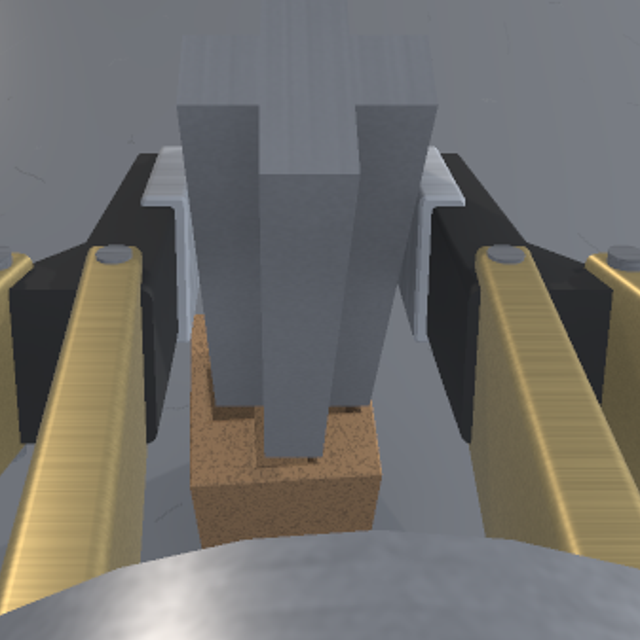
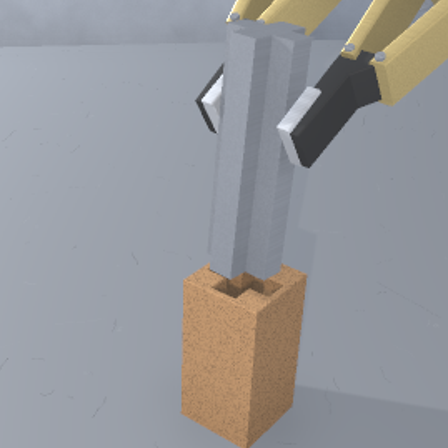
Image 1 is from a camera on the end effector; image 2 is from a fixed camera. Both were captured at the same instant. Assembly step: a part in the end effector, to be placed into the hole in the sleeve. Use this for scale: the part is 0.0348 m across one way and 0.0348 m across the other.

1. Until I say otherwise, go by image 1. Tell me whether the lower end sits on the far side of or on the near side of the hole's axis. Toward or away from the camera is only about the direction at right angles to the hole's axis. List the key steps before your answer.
Image 1: lower end at [292, 379], hole at [280, 388]
Image 2: lower end at [243, 262], hole at [246, 276]
Let g be the gap along the axis, d the offset away from image 1's camera, and s the offset to the right in image 1
s ≈ 2.8 mm
In image 1 it looks 2.1 mm out along the axis: 0.44 g + 0.9 d - 0.01 s = 2.1
In image 2 it looks 6.6 mm out along the axis: 0.83 g - 0.44 d + 0.34 s = 6.6
Solving: g = 6.4 mm, d = -0.8 mm
Answer: near side
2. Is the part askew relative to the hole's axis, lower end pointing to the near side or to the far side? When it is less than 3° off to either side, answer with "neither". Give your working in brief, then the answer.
Lower end at [292, 379]
50 mm back along its center line: [296, 277]
If it were straight, that would be at [293, 257]
The difference has a component of 19.0 px to the near side
At about 4.48 px/mm, that's 19.0 / 4.48 = 4.2 mm
Its tail end leans asin(4.2 / 50) = 5° that way, so its lower end points to the far side
Answer: far side
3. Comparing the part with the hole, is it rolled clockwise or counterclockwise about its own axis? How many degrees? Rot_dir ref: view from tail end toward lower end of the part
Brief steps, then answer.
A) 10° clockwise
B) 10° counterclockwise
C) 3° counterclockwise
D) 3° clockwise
Across its lower end, its midline runs from [217, 379] to [367, 379]
Matched to the hole, that would run from [217, 383] to [366, 374]
So it's rolled about 3° clockwise
Answer: D
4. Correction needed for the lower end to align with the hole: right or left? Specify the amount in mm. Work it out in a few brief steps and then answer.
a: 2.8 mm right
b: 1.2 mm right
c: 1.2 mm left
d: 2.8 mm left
Lower end at [292, 379], hole at [280, 388]
Gap along the axis ≈ 6.4 mm
Pushed straight in, it lands at [292, 391]
Its miss has a component of 12.0 px right
Scale that way ≈ 4.22 px/mm
Offset = 12.0 / 4.22 = 2.8 mm
Answer: d
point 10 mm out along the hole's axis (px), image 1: [280, 368]
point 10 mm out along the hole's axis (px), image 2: [247, 258]
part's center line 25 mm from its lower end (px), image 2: [248, 215]
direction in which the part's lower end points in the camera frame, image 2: [-0.09, 0.87, 0.48]
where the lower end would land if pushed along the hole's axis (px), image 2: [242, 273]
